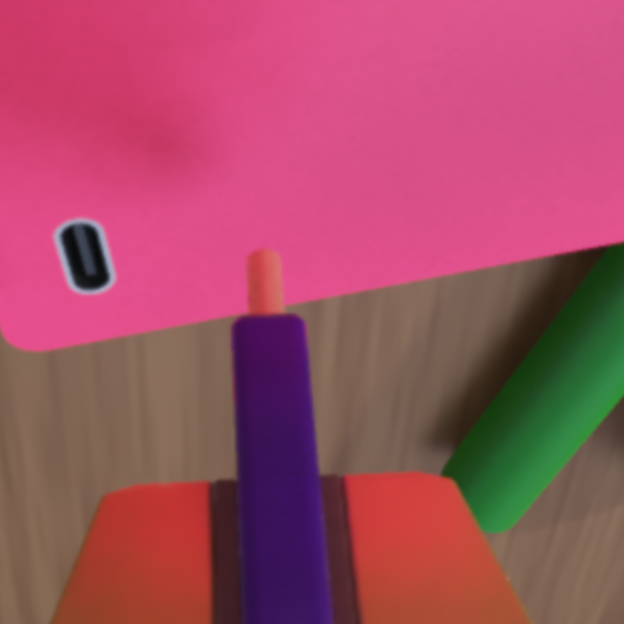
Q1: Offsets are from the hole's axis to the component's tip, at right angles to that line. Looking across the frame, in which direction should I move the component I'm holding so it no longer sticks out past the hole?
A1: To the left.
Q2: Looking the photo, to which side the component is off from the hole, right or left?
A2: Right
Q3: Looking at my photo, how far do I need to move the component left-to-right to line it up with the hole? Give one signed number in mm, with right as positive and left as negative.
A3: -13.6 mm
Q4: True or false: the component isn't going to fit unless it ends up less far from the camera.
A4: False
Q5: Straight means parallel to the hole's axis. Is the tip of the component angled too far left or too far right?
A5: Too far right
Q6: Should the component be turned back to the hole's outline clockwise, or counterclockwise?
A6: counterclockwise
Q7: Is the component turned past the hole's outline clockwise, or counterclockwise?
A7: clockwise
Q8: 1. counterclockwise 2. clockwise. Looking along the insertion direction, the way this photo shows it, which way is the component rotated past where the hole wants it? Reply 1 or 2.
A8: 2
